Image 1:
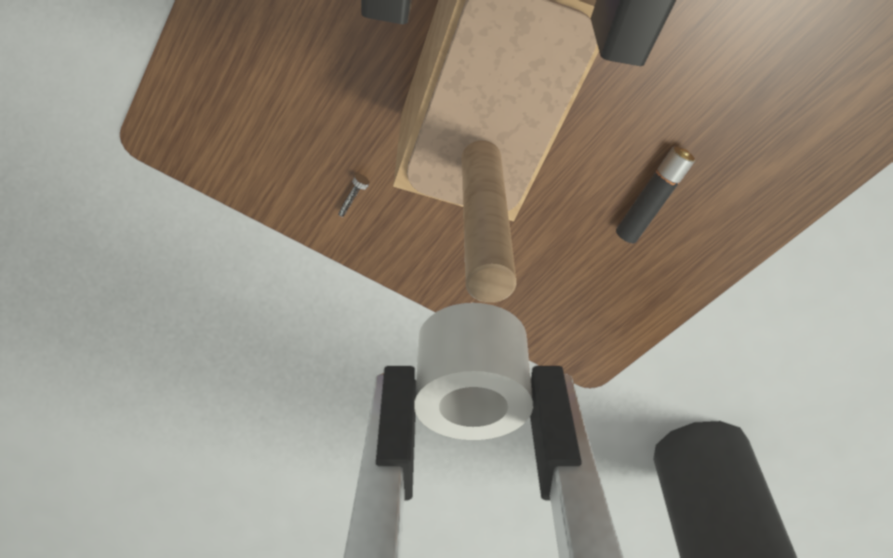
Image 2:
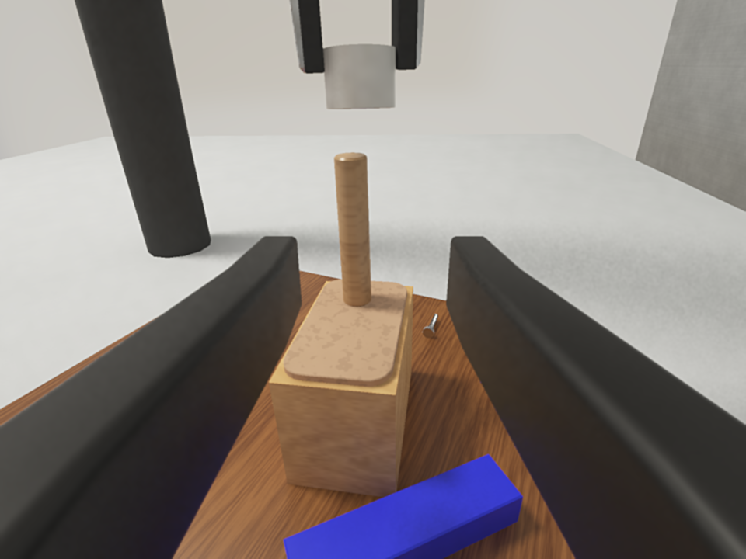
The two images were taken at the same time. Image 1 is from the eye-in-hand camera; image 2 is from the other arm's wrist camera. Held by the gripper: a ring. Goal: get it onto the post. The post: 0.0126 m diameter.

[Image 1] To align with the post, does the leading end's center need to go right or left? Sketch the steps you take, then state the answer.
Leading end at x=472, y=339, post at x=491, y=285
Gap along the axis ≈ 15.6 mm
Pushed straight on, it lands at x=470, y=294
Its miss has a component of 21.1 px left
Scale that way ≈ 4.04 px/mm
Offset = 21.1 / 4.04 = 5.2 mm
So: right
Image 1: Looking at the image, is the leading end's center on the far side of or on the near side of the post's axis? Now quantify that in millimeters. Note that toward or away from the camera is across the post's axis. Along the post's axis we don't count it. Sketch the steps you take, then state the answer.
Image 1: leading end at x=472, y=339, post at x=491, y=285
Image 2: leading end at x=360, y=108, post at x=350, y=155
Let g be the gap along the axis, d the offset away from image 1's camera, and s the offset to the right in image 1
s ≈ -5.2 mm
In image 1 it looks 12.1 mm out along the axis: 0.65 g + 0.76 d + 0.02 s = 12.1
In image 2 it looks 16.0 mm out along the axis: 0.98 g + 0.18 d - 0.03 s = 16.0
Solving: g = 15.7 mm, d = 2.6 mm
So: far side, 2.6 mm
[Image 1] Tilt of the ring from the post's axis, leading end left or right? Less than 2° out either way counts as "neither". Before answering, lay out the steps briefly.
Leading end at x=472, y=339
10 mm back along its center line: x=472, y=373
If it were straight, that would be at x=473, y=371
The difference has a component of 0.9 px left
At about 4.52 px/mm, that's 0.9 / 4.52 = 0.2 mm
Its back end leans asin(0.2 / 10) = 1° that way, so its leading end points right
So: neither
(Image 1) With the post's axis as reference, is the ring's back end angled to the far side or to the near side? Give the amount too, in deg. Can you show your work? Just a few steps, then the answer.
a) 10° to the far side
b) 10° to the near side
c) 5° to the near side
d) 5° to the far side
If it were straight, the ring would be seen about 45° from end-on
It's seen about 50° from end-on
Its back end leans 50 - 45 = 5° to the far side, so its leading end points to the near side
So: d
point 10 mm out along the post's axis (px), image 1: x=493, y=313
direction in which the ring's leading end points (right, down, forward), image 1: [0.02, -0.70, 0.71]
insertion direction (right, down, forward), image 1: [0.01, -0.65, 0.76]
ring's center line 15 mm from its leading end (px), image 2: x=359, y=62
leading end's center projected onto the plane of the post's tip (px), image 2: x=362, y=152
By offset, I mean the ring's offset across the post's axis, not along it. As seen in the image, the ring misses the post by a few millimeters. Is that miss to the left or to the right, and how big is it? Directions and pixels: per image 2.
To the right, 4.6 mm
